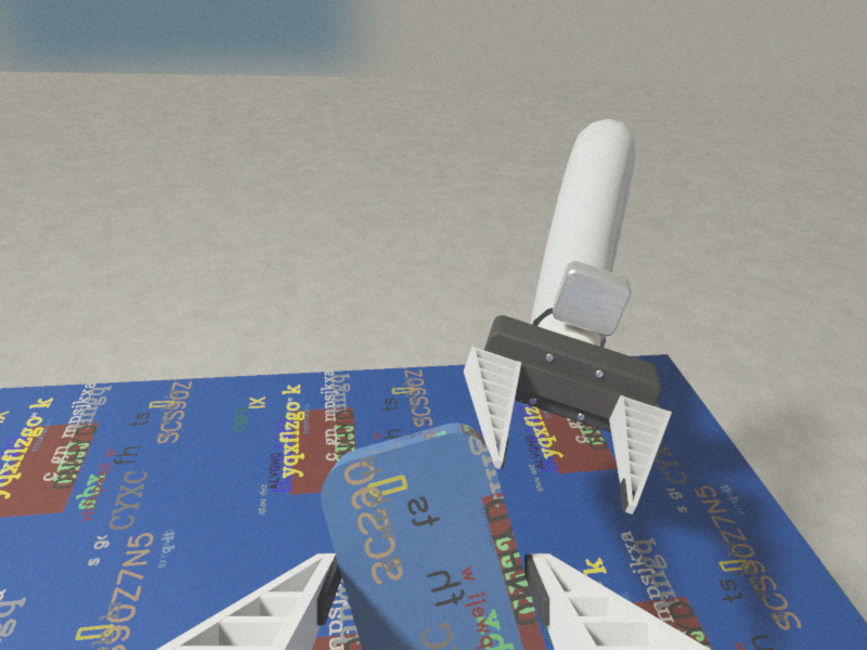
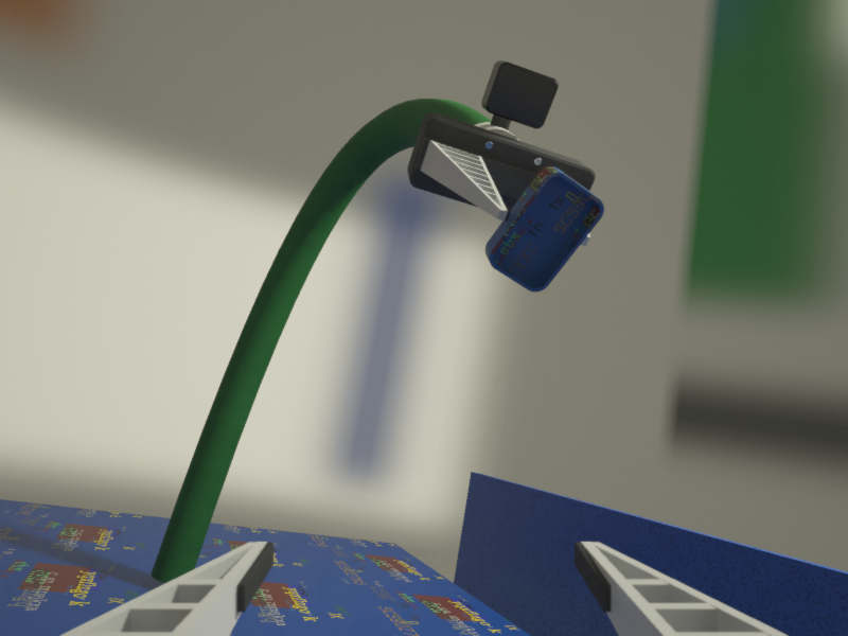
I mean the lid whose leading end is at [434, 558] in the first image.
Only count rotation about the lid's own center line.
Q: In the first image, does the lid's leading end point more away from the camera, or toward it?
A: Away
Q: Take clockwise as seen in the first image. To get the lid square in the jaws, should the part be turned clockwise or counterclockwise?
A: Clockwise
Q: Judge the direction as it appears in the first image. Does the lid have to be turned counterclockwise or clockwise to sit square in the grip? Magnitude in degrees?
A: Clockwise, 16°
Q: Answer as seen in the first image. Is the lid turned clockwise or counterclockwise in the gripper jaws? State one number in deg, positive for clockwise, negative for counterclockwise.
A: -16
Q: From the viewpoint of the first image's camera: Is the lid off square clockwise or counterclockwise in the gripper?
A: Counterclockwise
